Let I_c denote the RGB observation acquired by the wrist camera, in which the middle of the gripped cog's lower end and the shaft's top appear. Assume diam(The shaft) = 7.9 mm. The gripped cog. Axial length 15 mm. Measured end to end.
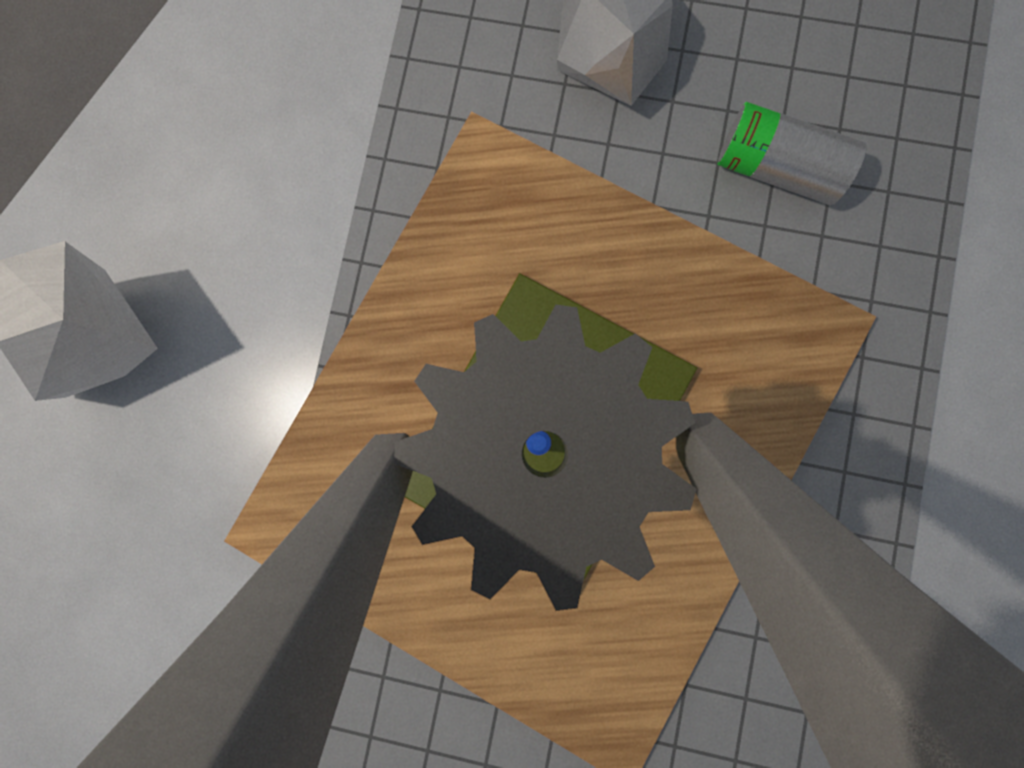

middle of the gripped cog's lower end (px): (544, 451)
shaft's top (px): (538, 442)
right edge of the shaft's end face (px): (546, 442)
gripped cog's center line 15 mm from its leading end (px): (544, 454)
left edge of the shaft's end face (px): (530, 442)
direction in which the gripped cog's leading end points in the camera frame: [0.05, 0.09, 0.99]
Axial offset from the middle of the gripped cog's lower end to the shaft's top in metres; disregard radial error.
Unclear when looking along the axis: probably 0.061 to 0.081 m. A side view would settle it.
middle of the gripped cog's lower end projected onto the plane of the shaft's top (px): (543, 444)
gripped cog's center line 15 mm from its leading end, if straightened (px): (544, 454)
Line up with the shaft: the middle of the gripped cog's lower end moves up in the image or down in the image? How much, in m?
0.000 m
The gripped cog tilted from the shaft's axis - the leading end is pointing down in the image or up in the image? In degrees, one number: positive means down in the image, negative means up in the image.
0
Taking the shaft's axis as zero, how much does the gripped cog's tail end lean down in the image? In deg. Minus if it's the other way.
0
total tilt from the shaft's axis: 0°
